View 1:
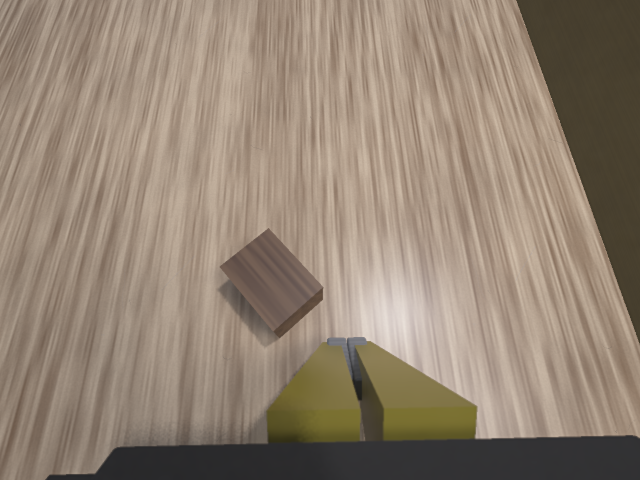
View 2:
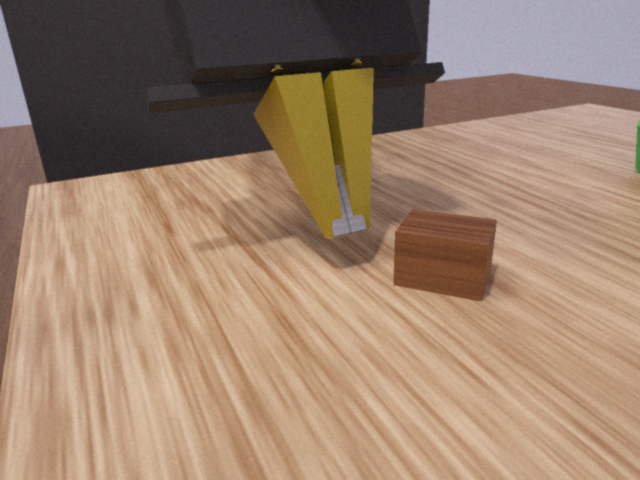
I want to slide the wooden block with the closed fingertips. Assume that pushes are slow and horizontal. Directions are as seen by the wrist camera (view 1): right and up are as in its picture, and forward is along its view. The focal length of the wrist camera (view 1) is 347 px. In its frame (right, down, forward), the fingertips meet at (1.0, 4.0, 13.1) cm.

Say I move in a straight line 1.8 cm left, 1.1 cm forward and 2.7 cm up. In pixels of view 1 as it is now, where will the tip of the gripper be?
(299, 271)

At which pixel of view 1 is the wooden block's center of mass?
(274, 284)

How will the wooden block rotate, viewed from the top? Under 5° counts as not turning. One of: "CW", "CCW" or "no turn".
CCW
